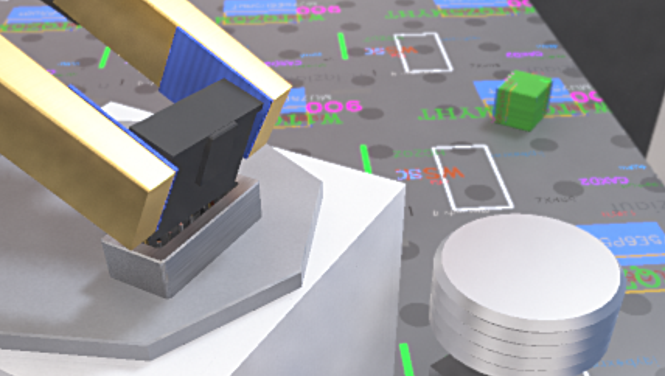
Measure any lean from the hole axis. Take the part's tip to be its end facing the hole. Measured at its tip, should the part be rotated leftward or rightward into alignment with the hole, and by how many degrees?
Rightward, 17.8°

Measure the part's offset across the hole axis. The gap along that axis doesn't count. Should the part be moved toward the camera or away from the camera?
away from the camera

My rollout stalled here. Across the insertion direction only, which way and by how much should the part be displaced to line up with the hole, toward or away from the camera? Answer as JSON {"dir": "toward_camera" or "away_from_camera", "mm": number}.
{"dir": "away_from_camera", "mm": 4}

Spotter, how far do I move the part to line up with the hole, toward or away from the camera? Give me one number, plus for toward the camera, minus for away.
-4 mm

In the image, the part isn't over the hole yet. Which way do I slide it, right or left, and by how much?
Right, 1 mm

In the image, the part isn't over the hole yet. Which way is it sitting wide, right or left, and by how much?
Left, 1 mm

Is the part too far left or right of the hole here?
left

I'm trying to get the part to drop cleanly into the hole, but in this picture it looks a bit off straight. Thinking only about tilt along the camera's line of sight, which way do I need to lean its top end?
Away from the camera
